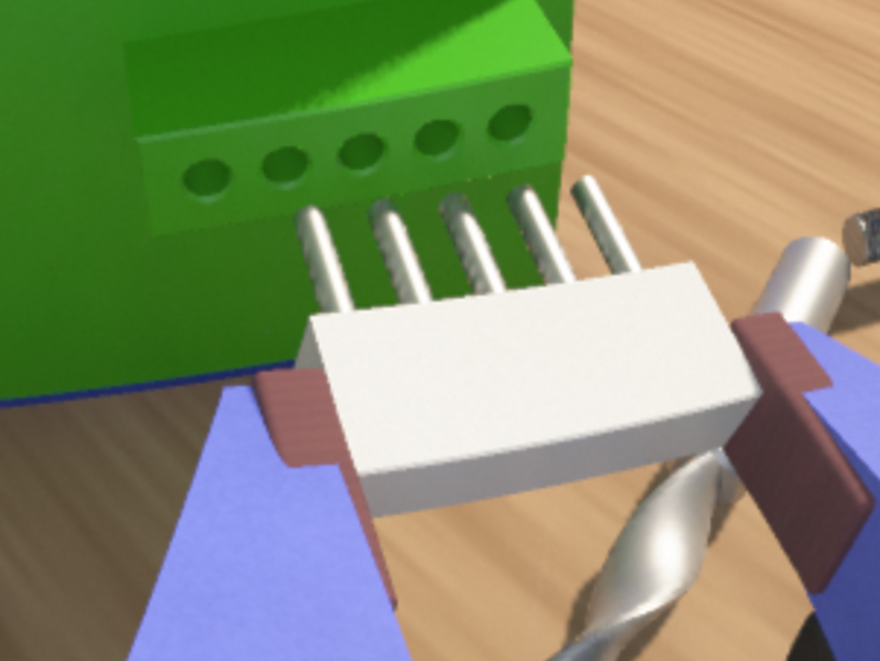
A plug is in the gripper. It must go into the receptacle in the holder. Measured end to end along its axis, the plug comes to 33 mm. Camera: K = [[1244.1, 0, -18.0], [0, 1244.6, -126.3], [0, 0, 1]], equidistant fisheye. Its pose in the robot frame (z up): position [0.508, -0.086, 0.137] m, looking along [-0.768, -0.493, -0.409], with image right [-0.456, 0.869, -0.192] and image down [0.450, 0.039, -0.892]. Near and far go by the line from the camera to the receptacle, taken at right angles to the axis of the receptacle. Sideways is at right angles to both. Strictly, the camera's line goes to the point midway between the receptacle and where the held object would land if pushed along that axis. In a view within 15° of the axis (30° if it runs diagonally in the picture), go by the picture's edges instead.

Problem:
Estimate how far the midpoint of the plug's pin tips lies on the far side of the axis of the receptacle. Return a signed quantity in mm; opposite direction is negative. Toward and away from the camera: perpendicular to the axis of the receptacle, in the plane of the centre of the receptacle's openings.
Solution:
9.5
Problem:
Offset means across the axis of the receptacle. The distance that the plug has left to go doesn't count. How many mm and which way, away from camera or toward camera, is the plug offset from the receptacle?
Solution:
9.5 mm away from the camera.
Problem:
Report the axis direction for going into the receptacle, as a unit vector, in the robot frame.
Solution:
[-0.90, -0.44, 0.00]
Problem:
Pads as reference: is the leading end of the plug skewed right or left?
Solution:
left
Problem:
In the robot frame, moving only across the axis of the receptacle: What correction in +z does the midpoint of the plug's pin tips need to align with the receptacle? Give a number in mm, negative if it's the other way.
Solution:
7.3
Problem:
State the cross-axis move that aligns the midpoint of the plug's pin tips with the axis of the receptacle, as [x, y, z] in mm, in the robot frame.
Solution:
[4.0, -8.2, 7.3]
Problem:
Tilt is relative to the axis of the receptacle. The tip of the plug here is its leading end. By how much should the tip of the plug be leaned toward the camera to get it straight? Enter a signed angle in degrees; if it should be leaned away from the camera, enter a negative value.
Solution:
-9°
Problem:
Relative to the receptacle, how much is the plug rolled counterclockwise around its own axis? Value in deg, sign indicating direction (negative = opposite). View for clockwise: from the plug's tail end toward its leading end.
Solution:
-11
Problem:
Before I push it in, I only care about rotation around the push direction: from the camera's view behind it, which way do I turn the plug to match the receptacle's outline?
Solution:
Counterclockwise
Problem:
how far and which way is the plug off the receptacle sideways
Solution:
6.8 mm right
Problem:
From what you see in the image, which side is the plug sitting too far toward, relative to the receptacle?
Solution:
The right
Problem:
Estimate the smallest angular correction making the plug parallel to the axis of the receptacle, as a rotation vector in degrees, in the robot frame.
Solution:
[3, -7, -3]
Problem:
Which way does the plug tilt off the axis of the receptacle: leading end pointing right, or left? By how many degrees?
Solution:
left, 1 deg
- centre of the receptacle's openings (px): (362, 154)
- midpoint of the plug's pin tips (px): (452, 202)
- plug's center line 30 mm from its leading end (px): (550, 439)
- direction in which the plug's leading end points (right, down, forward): [-0.05, -0.53, 0.85]
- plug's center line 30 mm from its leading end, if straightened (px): (538, 418)
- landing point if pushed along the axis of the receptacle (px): (447, 192)
